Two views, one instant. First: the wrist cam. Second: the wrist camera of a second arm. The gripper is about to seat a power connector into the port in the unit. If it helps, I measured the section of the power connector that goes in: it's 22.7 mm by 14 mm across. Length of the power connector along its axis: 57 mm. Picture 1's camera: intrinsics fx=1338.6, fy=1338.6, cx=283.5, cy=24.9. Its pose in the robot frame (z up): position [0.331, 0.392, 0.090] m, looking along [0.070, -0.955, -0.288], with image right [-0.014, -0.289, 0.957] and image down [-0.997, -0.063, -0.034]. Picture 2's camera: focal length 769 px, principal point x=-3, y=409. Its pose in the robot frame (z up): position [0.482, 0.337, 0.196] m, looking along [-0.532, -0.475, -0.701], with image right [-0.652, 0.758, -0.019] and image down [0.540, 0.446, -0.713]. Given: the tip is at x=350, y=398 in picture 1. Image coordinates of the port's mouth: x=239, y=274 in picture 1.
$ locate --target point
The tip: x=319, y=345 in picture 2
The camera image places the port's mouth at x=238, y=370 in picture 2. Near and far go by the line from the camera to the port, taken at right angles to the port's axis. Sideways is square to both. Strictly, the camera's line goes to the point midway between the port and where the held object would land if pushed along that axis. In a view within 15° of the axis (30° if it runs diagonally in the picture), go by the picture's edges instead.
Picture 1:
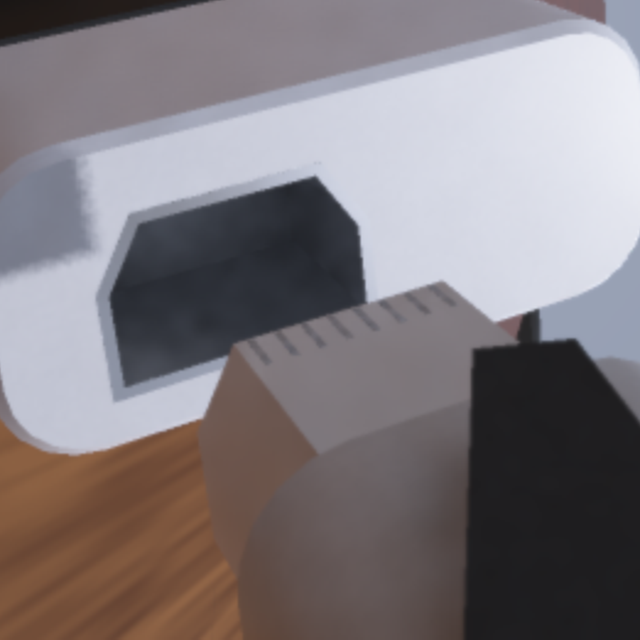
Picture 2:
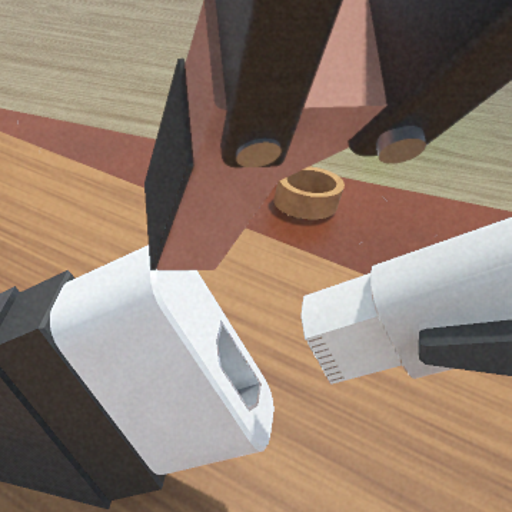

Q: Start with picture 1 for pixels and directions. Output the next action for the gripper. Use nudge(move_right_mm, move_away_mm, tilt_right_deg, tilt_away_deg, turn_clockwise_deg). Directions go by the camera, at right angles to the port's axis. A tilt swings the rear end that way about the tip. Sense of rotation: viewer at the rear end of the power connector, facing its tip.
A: nudge(0.0, 0.0, 0, 1, 0)
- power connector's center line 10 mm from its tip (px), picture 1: x=414, y=471
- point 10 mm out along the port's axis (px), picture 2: x=272, y=359
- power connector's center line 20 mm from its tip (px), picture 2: x=401, y=320
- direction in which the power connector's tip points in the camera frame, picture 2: [-0.74, 0.25, 0.63]
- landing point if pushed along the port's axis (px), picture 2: x=238, y=370
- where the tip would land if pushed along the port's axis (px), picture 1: x=239, y=274
